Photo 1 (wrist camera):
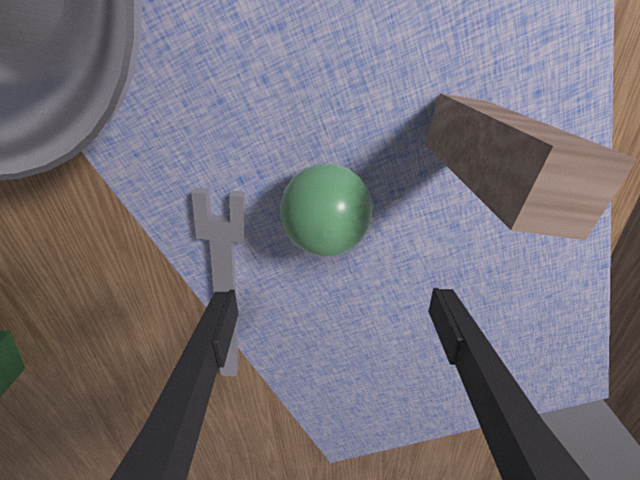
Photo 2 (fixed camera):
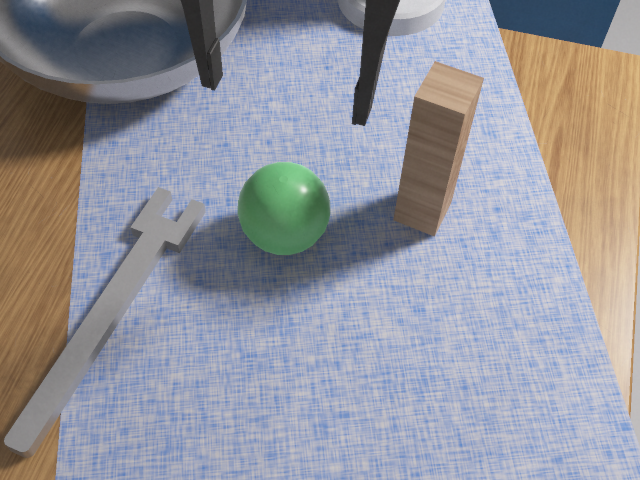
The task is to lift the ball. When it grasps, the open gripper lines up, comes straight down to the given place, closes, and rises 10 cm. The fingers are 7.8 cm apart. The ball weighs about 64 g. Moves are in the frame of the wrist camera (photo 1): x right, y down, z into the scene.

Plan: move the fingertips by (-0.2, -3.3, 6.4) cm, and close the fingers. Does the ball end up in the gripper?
No.

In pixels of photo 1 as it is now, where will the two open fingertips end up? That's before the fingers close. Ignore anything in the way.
(260, 226) and (392, 225)

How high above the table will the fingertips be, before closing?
5.0 cm

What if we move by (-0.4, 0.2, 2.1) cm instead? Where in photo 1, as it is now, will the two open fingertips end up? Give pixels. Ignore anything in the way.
(239, 297) and (406, 295)

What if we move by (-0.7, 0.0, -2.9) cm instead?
(193, 318) and (438, 315)

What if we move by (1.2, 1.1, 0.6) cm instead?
(268, 323) and (453, 321)

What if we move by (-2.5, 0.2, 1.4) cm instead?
(188, 299) and (364, 298)

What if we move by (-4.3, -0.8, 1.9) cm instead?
(154, 275) and (324, 273)

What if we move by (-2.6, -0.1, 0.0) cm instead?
(171, 298) and (364, 296)

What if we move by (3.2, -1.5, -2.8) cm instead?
(314, 270) and (555, 268)

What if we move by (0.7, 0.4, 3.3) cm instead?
(267, 297) and (423, 295)
